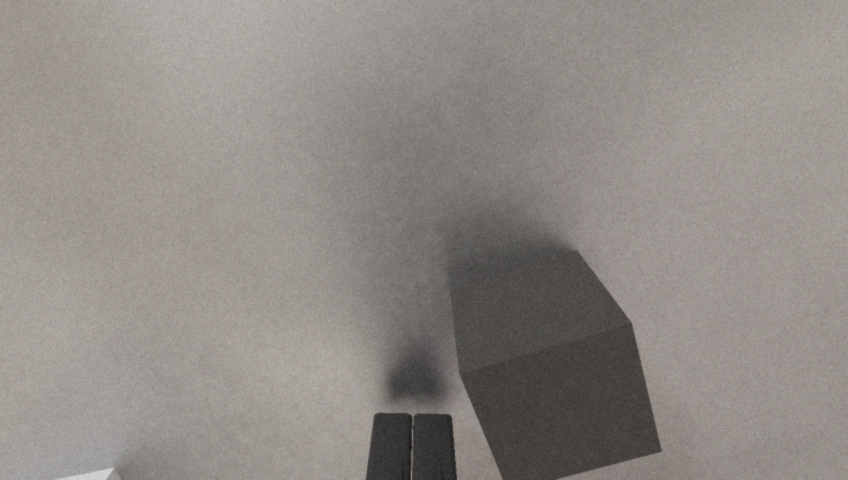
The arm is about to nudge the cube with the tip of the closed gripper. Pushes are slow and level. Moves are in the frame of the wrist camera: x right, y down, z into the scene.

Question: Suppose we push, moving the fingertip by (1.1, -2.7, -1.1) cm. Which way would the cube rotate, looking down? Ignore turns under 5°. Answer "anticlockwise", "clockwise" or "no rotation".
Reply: clockwise

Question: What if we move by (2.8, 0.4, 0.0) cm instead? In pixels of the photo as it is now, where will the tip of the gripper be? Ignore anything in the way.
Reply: (537, 449)
